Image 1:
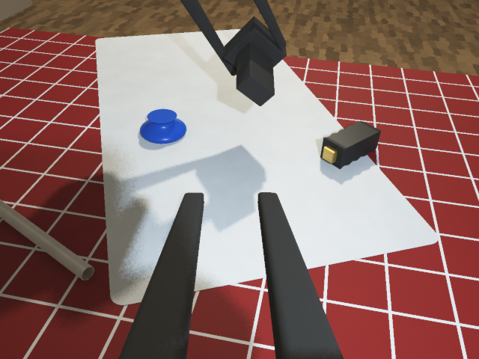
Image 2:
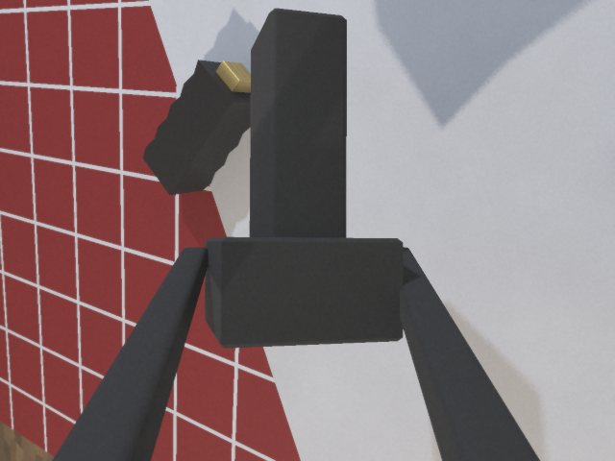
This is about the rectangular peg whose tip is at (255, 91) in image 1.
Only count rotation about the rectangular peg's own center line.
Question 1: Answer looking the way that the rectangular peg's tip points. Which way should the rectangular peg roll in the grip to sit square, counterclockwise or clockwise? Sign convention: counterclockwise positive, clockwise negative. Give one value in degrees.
14

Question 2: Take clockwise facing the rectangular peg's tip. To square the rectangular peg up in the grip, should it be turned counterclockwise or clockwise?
clockwise

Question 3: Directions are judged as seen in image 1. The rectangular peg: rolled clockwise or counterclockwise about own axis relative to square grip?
counterclockwise
